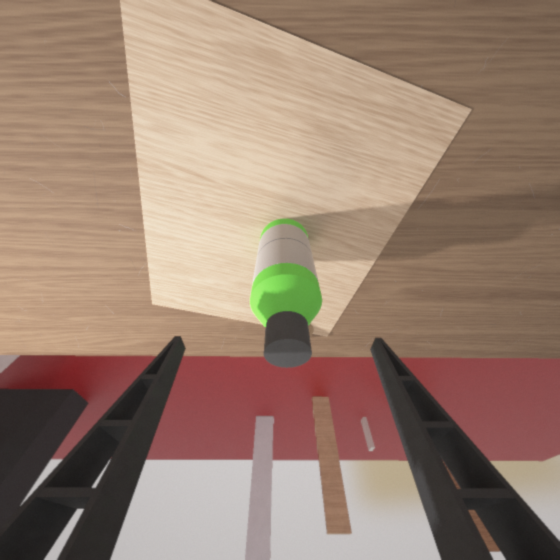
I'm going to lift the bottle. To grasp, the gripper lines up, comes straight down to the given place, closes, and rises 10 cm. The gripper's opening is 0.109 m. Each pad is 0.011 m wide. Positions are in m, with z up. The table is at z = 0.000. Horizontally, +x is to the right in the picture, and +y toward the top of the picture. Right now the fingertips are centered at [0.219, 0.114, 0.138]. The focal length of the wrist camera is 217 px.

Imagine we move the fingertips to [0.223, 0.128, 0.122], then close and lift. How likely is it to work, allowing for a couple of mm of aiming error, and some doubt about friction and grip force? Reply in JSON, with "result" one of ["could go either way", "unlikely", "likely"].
{"result": "unlikely"}

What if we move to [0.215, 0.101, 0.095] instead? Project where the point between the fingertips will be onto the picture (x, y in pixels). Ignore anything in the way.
[273, 307]

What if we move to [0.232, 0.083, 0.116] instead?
[296, 344]
